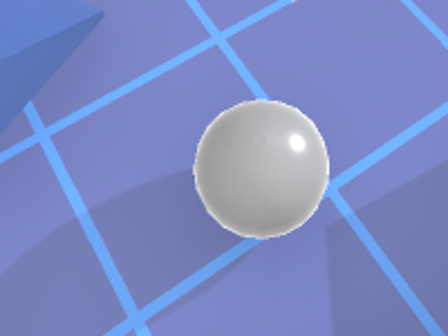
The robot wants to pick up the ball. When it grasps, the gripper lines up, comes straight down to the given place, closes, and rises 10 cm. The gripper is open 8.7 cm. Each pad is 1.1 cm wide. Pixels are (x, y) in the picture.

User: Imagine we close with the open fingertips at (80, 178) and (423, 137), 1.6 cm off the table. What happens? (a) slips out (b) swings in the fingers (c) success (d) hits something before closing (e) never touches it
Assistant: c
